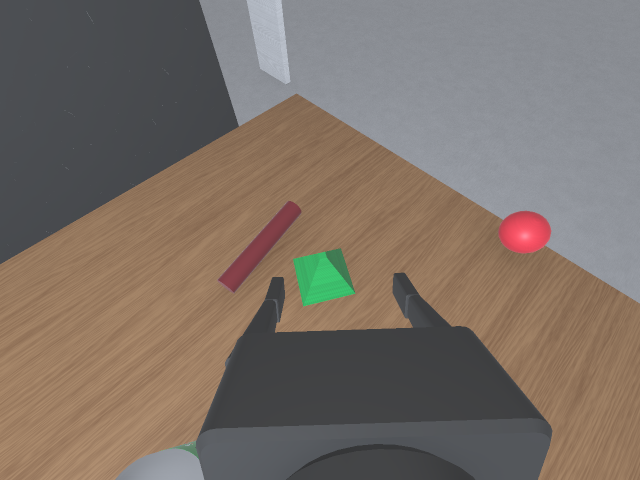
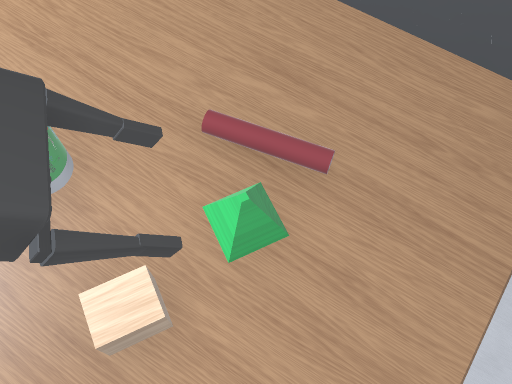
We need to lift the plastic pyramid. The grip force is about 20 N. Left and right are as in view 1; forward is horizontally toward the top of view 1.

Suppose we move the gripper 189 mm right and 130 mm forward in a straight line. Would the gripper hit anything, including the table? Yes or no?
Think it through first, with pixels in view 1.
Path of the gripper's tip: [338, 285] to [559, 137]
Height above the table: 95 mm to 95 mm
Nothing is in the way.
Answer: No
